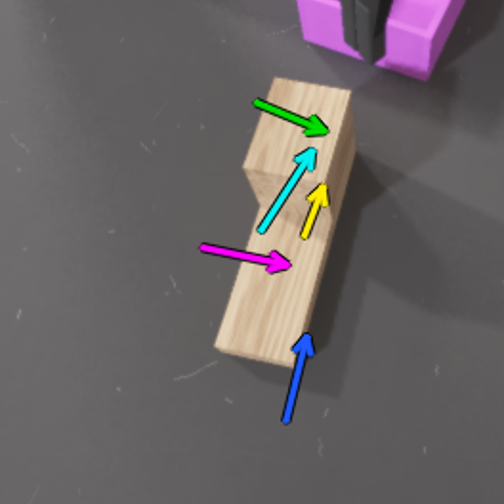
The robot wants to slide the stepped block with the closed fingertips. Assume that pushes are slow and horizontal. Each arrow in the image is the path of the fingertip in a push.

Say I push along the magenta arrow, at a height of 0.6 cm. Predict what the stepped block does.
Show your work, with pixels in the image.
The push goes from (202, 247) to (286, 264).
In the image, it goes mostly right.
The center of mass is at (298, 192). Projected to the push's height, it's at (302, 205).
The push's line passes below the center of mass.
Pushing right, below the center of mass, turns it counterclockwise.
Answer: It slides, and turns counterclockwise by about 25° (seen from above).
